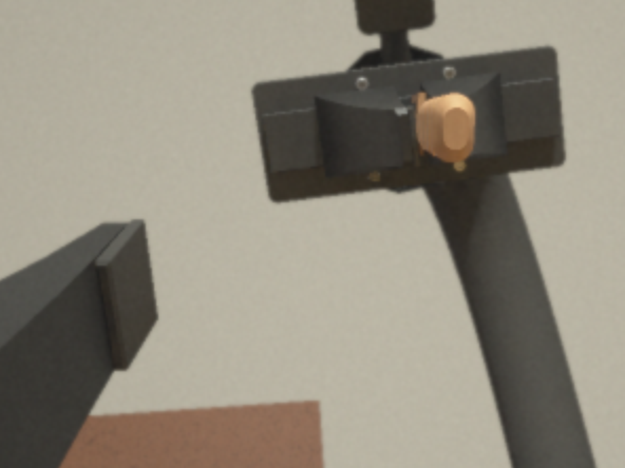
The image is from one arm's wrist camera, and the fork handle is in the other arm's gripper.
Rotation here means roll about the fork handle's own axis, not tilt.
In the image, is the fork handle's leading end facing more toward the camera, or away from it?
Toward

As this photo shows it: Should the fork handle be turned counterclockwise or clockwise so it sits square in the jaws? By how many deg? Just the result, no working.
Counterclockwise, 9 degrees

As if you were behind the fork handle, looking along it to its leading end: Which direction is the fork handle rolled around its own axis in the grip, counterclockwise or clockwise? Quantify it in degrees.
Counterclockwise, 9 degrees

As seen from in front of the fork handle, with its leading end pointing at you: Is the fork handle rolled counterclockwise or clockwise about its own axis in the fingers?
Clockwise

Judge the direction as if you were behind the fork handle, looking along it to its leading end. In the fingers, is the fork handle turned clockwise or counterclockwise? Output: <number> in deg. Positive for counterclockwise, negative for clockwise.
9
